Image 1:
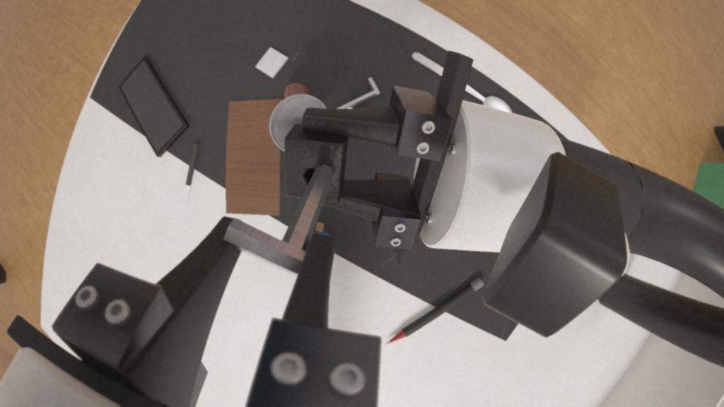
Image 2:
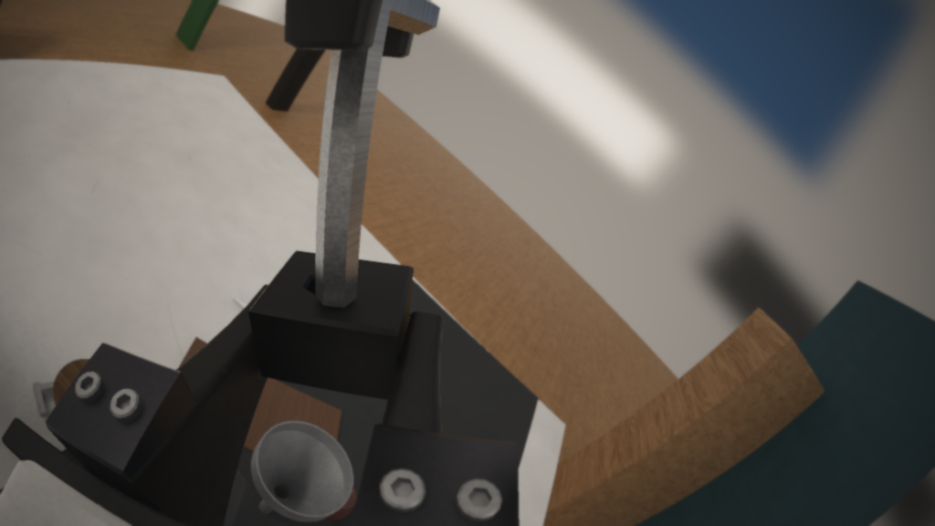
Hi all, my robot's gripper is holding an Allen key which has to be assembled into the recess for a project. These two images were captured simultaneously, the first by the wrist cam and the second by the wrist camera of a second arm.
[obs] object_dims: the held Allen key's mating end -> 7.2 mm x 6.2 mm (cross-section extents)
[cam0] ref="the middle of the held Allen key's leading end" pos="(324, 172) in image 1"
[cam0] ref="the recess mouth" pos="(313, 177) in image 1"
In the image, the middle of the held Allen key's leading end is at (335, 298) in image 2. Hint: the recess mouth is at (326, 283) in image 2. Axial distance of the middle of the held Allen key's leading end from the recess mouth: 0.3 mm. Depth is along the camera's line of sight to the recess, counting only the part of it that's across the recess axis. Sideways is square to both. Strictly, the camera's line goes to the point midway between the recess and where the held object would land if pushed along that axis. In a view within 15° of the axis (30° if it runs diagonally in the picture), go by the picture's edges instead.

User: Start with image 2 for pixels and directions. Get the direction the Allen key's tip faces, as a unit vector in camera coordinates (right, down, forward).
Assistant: [-0.19, 0.87, 0.46]
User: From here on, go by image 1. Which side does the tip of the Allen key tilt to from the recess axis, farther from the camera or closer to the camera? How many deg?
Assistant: Farther, 1 deg
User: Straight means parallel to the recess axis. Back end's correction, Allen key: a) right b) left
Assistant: a
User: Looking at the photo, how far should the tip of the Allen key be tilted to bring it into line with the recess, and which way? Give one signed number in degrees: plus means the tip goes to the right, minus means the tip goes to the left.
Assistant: -2°
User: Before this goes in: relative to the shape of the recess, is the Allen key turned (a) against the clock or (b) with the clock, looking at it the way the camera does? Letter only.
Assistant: b
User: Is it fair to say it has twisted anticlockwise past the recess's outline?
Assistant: No
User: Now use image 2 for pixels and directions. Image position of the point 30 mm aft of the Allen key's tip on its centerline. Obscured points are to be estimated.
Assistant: (347, 119)
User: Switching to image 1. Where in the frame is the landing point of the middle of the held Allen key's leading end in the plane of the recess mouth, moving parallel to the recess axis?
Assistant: (324, 171)
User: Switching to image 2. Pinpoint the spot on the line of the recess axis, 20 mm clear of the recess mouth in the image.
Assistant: (326, 177)
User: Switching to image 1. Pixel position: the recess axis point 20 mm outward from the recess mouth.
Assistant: (301, 206)
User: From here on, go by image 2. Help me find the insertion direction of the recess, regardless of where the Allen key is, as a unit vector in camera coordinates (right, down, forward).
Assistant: [-0.15, 0.87, 0.48]
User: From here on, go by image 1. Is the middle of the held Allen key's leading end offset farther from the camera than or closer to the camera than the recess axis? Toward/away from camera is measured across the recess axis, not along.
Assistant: Closer
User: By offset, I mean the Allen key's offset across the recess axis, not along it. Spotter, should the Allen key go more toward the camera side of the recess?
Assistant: No
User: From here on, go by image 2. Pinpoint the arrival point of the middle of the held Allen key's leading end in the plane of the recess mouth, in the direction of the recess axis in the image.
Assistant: (335, 299)
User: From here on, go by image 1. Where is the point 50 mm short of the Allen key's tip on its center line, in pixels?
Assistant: (287, 263)
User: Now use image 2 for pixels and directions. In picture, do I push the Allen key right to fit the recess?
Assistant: No
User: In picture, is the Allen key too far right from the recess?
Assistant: Yes
